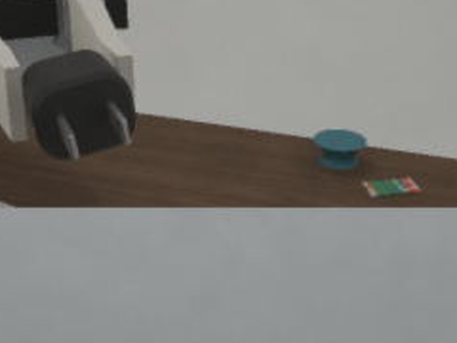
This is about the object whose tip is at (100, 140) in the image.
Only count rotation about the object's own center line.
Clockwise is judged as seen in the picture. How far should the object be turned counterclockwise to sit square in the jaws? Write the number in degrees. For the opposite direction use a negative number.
-9
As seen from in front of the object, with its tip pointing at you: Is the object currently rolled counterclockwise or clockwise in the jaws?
counterclockwise
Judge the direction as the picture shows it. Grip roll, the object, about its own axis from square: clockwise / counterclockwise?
counterclockwise
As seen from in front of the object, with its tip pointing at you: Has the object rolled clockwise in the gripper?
no
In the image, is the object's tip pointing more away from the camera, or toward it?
toward
